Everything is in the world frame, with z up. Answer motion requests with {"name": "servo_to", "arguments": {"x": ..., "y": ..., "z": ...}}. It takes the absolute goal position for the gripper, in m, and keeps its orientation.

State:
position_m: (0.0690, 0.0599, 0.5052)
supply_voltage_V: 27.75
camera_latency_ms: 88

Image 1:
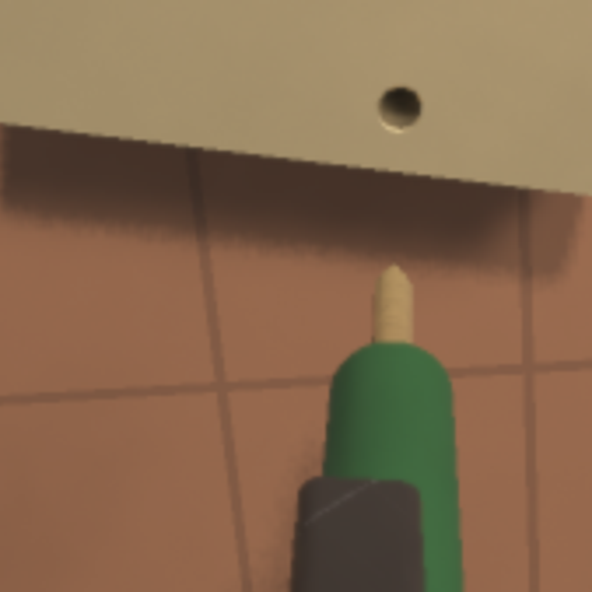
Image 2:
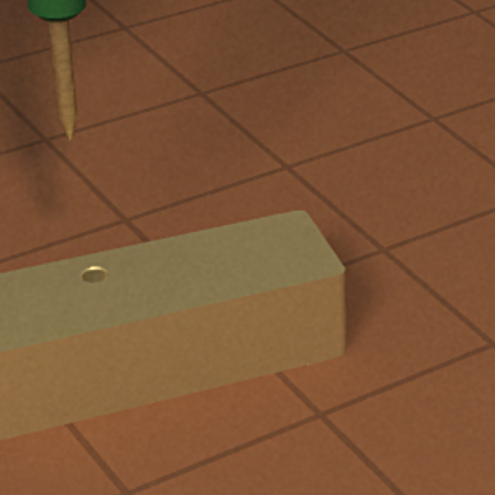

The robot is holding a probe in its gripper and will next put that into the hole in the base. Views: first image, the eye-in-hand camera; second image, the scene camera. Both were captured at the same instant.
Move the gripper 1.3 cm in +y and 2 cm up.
{"name": "servo_to", "arguments": {"x": 0.0690, "y": 0.0729, "z": 0.5252}}
